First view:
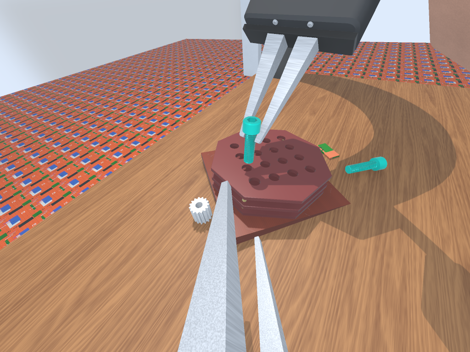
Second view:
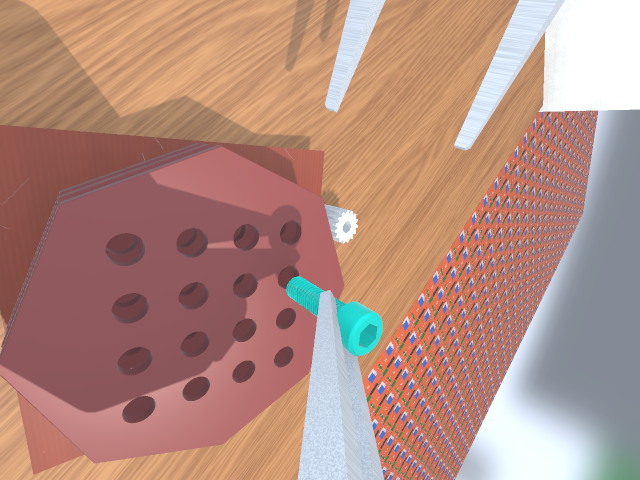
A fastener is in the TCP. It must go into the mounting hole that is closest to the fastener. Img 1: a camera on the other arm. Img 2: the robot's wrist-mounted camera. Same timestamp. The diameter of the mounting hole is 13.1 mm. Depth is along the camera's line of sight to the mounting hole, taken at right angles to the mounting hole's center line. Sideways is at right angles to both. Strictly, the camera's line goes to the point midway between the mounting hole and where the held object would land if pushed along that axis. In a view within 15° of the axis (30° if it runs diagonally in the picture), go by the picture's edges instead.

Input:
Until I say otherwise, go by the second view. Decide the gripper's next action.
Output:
Shift the fastener 2.0 mm up in the image and 0.7 mm away from the camera. Then slide it straight in.

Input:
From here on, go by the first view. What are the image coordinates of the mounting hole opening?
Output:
[246, 167]

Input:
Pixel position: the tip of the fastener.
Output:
[248, 160]

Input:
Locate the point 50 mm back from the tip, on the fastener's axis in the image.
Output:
[251, 121]

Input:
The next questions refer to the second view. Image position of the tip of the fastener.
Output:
[295, 286]

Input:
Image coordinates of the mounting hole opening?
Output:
[288, 277]

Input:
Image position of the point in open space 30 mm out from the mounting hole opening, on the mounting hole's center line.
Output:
[322, 299]

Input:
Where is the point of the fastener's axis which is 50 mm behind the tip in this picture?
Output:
[364, 333]

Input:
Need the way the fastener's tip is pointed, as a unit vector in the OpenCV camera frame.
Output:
[-0.60, -0.26, 0.76]

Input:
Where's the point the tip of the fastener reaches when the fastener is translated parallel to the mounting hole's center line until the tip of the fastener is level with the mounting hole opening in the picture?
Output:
[285, 280]

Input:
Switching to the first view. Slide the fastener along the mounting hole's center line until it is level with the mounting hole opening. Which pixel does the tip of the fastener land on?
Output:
[247, 167]
